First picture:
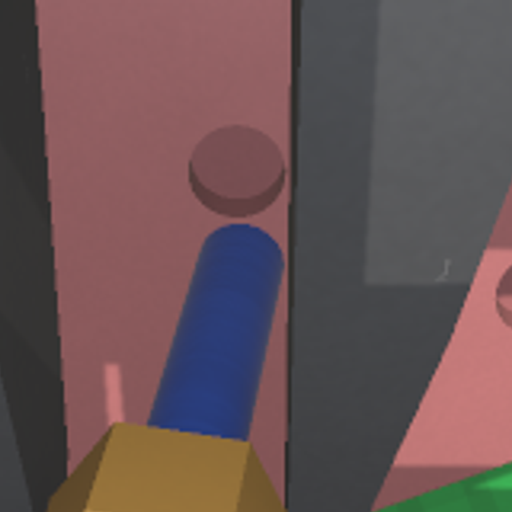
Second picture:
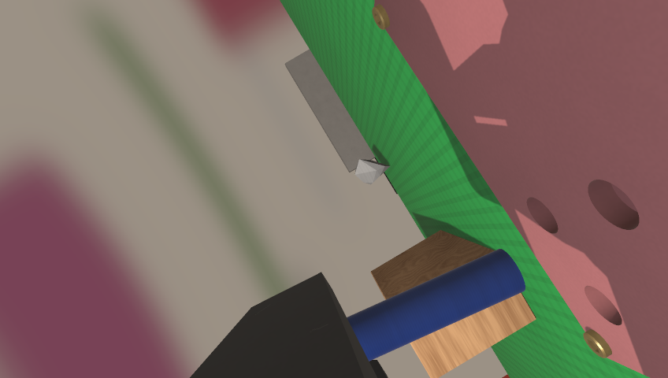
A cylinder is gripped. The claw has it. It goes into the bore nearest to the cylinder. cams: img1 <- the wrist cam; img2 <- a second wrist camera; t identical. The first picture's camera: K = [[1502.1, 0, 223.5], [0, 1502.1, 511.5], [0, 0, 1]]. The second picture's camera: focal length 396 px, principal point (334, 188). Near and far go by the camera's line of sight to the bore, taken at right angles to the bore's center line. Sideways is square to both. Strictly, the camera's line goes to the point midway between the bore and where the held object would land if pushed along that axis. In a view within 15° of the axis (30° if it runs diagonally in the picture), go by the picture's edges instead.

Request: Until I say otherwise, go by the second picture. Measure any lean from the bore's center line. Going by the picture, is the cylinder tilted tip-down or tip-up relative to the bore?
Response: tip-down
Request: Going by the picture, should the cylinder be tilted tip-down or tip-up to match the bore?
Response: tip-up
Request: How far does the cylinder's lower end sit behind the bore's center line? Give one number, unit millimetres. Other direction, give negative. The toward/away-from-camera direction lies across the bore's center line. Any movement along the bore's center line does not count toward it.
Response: 0.5
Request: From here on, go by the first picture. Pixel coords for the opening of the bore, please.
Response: (236, 172)
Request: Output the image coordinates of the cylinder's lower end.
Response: (241, 262)
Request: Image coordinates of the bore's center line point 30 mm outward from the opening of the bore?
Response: (229, 317)
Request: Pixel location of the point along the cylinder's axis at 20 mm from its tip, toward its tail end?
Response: (209, 385)
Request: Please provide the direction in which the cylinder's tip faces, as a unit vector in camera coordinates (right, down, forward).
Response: [0.13, -0.61, 0.78]
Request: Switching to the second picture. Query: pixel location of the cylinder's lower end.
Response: (510, 269)
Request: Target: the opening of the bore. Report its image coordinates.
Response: (612, 204)
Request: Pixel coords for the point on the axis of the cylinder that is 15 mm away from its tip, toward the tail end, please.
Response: (428, 307)
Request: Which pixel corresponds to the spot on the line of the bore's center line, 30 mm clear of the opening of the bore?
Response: (457, 297)
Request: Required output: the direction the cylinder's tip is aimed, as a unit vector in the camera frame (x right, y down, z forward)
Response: [0.91, -0.41, 0.01]
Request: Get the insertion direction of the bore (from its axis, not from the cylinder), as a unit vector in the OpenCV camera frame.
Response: [0.86, -0.51, 0.02]
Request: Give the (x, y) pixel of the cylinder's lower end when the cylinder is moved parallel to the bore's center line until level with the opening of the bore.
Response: (613, 208)
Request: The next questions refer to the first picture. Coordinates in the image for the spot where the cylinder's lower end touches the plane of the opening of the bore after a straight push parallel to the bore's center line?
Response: (244, 172)
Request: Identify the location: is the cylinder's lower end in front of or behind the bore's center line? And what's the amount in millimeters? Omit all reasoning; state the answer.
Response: 0.0 mm
